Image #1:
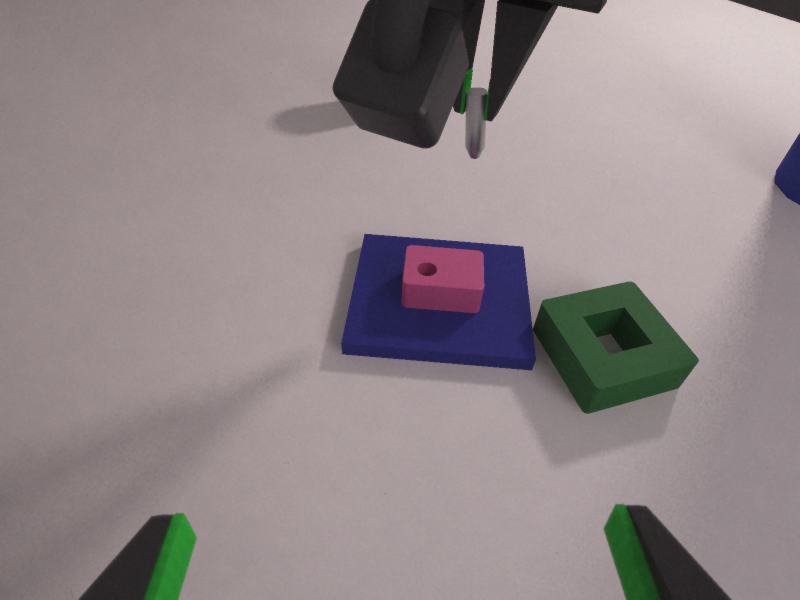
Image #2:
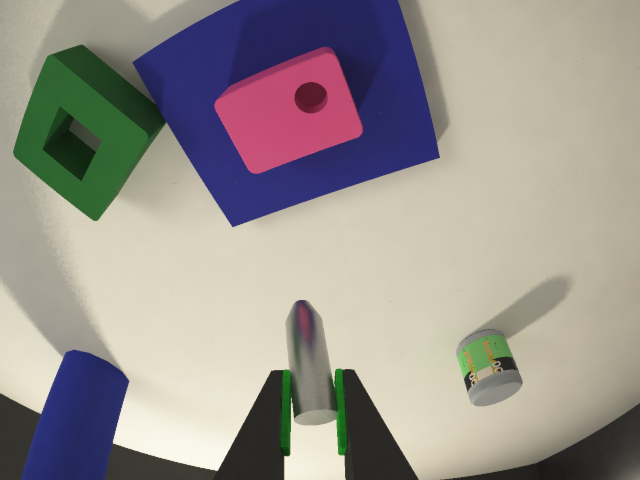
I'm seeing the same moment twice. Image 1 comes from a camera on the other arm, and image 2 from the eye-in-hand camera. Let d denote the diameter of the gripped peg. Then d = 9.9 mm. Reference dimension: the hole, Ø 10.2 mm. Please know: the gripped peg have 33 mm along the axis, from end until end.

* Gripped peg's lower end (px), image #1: [474, 156]
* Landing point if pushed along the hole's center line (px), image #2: [303, 216]
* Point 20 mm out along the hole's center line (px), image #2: [311, 117]
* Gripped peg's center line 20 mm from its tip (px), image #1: [475, 118]
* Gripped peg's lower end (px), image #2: [301, 305]
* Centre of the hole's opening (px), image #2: [311, 97]
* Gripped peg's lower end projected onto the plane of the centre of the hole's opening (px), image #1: [464, 222]
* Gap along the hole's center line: 42 mm
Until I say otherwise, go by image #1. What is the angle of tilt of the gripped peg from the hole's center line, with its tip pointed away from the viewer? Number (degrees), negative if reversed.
-2.0
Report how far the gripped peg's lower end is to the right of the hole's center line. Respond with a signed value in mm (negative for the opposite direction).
17
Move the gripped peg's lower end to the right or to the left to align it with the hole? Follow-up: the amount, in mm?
17 mm left
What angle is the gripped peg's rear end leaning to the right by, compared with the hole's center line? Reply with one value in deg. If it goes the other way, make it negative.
-5.7
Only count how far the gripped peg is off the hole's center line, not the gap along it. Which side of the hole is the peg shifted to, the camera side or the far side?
The far side, 41 mm.
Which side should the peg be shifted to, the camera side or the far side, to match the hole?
The camera side, 41 mm.
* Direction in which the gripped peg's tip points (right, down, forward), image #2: [-0.13, -0.63, 0.77]
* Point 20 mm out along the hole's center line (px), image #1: [429, 239]
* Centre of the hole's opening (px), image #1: [427, 269]
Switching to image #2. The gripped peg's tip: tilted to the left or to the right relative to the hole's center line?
Left
